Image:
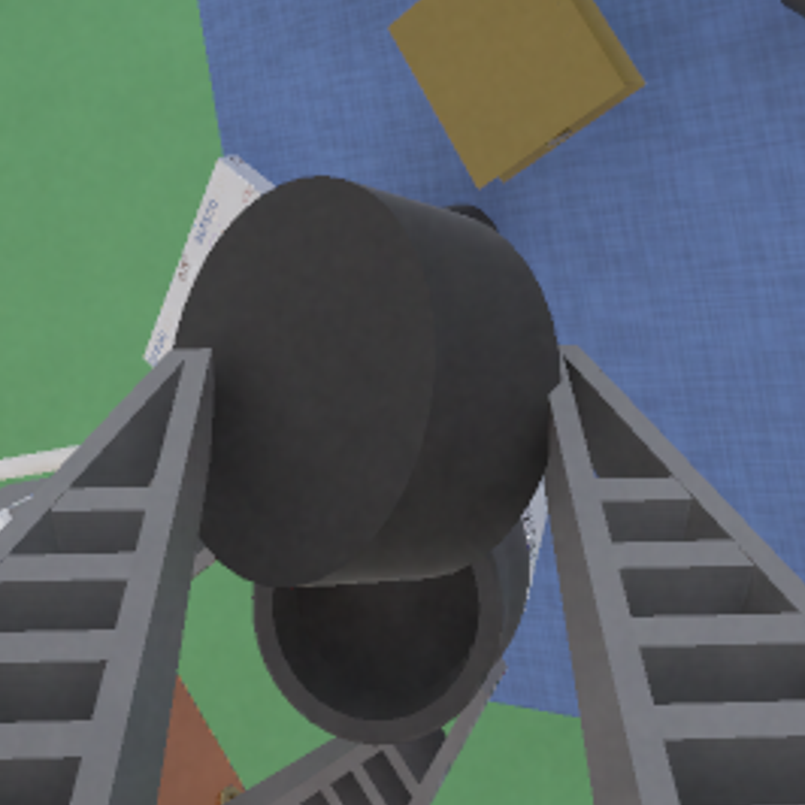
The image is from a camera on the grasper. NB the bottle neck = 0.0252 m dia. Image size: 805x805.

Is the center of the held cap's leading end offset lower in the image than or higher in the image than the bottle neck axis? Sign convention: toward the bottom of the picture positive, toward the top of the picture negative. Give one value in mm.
-21.3
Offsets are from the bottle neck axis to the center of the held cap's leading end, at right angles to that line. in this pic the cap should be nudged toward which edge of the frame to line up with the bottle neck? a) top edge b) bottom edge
b
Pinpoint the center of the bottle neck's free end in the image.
[374, 603]
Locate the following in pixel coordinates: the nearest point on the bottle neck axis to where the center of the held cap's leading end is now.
[332, 654]
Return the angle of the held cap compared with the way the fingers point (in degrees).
63°
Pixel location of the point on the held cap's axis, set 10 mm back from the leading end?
[333, 375]
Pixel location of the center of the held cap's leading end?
[417, 385]
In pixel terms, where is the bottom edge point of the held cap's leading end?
[404, 576]
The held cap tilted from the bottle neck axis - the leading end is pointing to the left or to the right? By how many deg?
Right, 33°
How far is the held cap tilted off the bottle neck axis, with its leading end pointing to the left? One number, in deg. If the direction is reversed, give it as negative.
-33
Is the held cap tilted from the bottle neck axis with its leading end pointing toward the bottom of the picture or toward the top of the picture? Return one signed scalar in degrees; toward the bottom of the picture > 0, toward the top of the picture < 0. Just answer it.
6
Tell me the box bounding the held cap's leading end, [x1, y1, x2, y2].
[299, 213, 563, 577]
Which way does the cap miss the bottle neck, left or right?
right
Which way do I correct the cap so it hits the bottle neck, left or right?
left
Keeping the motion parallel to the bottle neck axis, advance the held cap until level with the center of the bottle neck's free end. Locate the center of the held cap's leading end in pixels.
[444, 378]
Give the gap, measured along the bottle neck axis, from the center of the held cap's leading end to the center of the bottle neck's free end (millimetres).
17.5 mm
